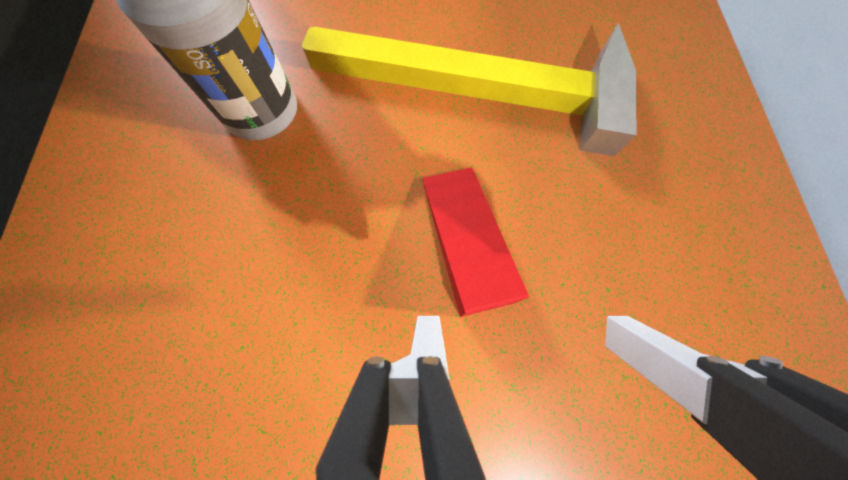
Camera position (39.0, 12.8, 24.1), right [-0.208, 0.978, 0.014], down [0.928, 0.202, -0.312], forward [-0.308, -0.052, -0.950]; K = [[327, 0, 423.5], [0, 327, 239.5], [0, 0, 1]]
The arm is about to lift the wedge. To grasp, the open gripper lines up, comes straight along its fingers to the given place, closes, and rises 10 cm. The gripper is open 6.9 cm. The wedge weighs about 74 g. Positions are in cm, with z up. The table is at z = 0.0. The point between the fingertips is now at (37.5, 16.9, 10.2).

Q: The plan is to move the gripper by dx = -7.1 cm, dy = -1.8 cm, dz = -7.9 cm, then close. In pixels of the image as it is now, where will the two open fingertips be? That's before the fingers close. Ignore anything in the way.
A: (428, 229) and (524, 229)

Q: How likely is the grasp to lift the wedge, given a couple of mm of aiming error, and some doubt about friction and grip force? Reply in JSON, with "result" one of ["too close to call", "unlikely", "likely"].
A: {"result": "unlikely"}

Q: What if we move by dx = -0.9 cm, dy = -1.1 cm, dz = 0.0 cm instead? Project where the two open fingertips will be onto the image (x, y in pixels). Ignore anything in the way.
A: (418, 303) and (581, 303)

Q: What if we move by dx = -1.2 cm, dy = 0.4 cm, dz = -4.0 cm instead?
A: (446, 313) and (574, 313)

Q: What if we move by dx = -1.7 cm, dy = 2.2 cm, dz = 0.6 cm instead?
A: (500, 300) and (668, 300)

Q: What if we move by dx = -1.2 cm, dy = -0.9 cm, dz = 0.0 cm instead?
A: (423, 298) and (585, 298)

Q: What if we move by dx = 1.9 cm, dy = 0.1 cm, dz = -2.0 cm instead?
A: (430, 376) and (583, 376)

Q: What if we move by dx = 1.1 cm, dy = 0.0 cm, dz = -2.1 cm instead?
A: (432, 357) and (581, 357)

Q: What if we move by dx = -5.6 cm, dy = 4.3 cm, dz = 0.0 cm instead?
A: (554, 227) and (704, 228)

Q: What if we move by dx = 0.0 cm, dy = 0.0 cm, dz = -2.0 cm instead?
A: (436, 333) and (583, 333)
